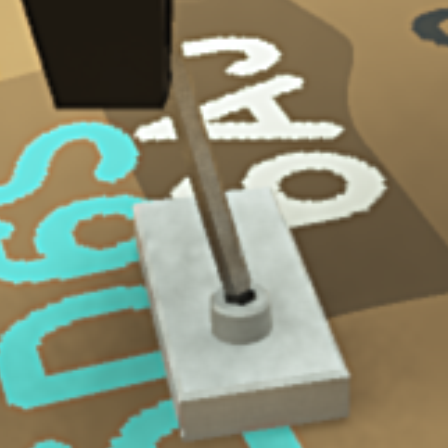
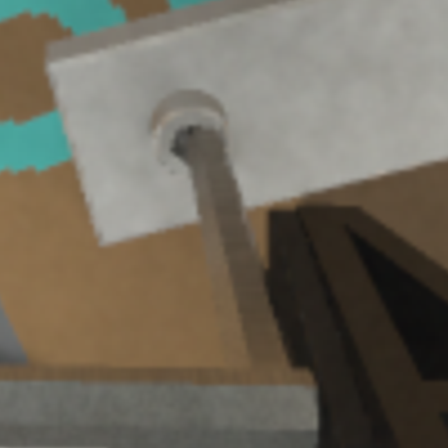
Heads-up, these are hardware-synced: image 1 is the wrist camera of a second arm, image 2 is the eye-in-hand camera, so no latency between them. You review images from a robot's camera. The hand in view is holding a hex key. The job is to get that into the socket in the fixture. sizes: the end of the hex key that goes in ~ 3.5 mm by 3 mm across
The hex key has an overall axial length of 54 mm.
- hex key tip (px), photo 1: (238, 287)
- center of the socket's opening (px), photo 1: (240, 296)
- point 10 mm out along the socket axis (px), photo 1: (236, 218)
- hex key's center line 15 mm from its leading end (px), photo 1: (203, 174)
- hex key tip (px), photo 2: (204, 144)
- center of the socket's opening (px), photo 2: (192, 144)
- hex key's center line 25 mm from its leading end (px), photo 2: (226, 228)
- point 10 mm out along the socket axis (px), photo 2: (203, 198)
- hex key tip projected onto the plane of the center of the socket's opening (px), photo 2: (204, 141)
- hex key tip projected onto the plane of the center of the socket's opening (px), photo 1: (238, 291)
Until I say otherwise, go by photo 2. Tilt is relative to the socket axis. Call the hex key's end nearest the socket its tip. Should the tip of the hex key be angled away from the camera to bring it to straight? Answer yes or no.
no
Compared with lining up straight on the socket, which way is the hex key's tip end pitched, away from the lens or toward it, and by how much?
Away from the lens, 12°
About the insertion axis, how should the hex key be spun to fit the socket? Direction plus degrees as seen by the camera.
CCW 15°
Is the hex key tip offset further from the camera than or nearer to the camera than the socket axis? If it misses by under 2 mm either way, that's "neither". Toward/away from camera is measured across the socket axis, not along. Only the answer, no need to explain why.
neither
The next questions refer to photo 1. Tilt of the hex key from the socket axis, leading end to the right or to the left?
right
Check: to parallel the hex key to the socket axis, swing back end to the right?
yes
